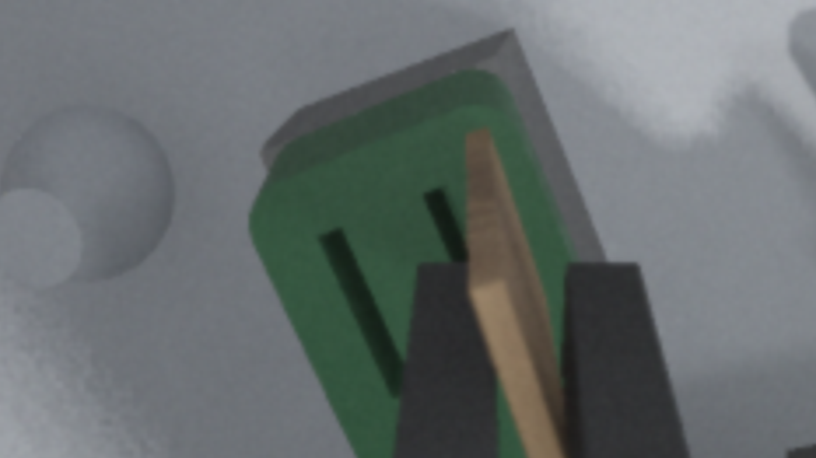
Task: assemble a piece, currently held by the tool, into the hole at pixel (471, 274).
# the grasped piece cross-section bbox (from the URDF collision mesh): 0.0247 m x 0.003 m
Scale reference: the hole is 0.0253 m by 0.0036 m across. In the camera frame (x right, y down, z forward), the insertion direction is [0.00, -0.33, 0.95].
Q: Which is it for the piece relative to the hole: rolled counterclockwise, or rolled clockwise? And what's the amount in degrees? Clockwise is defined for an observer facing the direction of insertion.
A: Clockwise, 4 degrees
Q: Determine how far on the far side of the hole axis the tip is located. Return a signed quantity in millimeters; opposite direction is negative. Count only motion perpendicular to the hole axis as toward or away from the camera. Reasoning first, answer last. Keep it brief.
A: Tip at [506, 217], hole at [471, 274]
Gap along the axis ≈ 0.2 mm
Pushed straight in, it lands at [506, 217]
Its miss has a component of 53.8 px toward the camera
Scale that way ≈ 7.24 px/mm
Offset = 53.8 / 7.24 = 7.4 mm
Final answer: -7.4
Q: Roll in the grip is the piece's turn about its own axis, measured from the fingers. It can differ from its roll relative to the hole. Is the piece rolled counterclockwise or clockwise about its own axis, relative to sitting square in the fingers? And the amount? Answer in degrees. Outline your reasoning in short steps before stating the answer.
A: Across its tip, its midline runs from [495, 221] to [517, 214]
Square in the fingers, that would run from [495, 217] to [518, 217]
So it's rolled about 19° counterclockwise
Final answer: Counterclockwise, 19 degrees
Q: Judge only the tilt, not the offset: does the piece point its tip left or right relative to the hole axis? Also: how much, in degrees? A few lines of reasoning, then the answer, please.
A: Tip at [506, 217]
50 mm back along its center line: [522, 356]
If it were straight, that would be at [524, 358]
The difference has a component of 1.4 px left
At about 10.18 px/mm, that's 1.4 / 10.18 = 0.1 mm
Its tail end leans asin(0.1 / 50) = 0° that way
Final answer: 0 degrees
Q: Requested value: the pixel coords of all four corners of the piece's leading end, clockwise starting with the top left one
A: [465, 133], [488, 126], [546, 298], [524, 305]
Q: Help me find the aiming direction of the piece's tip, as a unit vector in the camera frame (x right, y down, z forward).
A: [0.00, -0.32, 0.95]
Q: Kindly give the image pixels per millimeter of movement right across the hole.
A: 7.5
